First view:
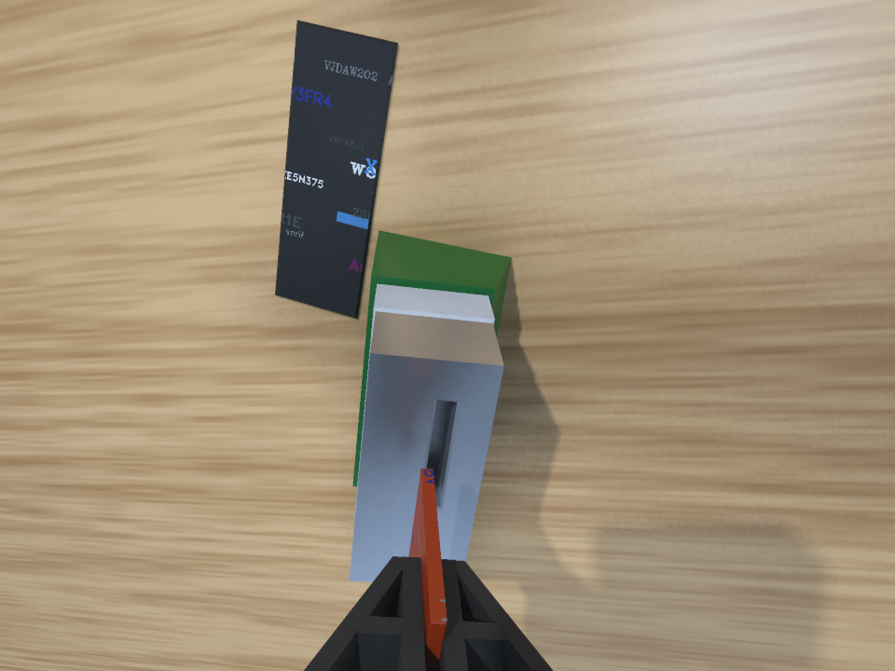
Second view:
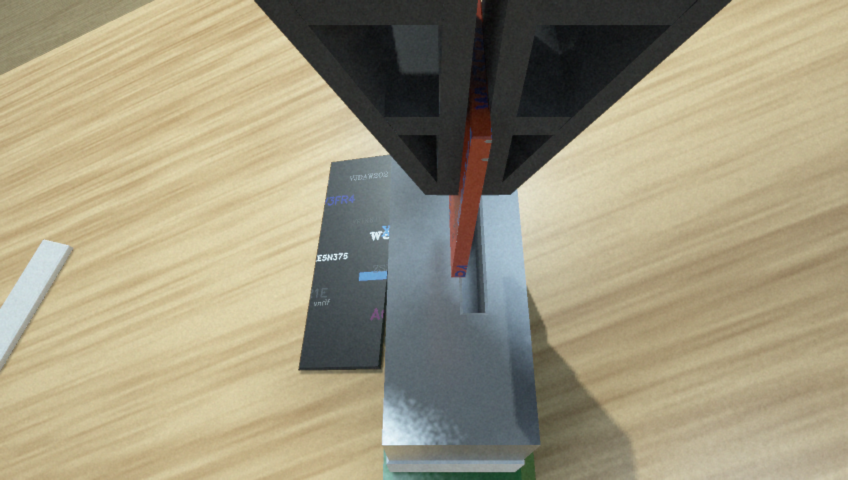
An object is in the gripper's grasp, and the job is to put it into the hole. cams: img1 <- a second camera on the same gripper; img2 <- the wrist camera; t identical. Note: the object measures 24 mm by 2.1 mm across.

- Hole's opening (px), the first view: (438, 457)
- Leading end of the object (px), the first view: (418, 523)
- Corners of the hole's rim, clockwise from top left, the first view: (436, 401), (457, 403), (440, 508), (421, 507)
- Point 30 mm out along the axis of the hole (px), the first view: (445, 573)
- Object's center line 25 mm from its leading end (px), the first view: (425, 643)
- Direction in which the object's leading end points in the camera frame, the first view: [-0.08, -0.41, 0.91]
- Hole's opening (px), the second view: (471, 246)
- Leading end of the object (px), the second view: (455, 210)
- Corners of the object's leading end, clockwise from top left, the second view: (447, 150), (460, 150), (465, 278), (450, 278)
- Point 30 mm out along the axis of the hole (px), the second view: (487, 148)
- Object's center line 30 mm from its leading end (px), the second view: (474, 66)
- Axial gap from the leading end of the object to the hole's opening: 16.9 mm
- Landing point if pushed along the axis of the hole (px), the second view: (451, 257)
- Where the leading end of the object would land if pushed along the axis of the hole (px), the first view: (418, 464)
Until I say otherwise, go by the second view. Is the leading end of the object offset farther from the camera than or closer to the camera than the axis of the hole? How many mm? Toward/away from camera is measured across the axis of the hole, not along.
Closer, 2.7 mm
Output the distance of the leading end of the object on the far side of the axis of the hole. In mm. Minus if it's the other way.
-2.7
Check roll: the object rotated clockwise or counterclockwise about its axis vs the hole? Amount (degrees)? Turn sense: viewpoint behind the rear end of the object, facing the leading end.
0 deg
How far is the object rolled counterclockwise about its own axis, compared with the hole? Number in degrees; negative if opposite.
0
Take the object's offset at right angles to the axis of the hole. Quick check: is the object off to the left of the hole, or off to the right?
It's off to the left.
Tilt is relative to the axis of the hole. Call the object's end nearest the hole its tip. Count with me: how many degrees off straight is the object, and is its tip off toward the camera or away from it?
2 degrees, toward the camera.
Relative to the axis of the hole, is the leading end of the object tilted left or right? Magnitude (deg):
Left, 1 deg
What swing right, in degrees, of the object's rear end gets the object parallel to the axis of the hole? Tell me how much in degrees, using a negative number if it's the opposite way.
-1
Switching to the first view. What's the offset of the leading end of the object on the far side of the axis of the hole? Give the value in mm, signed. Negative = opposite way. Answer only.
+1.5
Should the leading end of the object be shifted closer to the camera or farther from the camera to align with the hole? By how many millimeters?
Closer, 1.5 mm
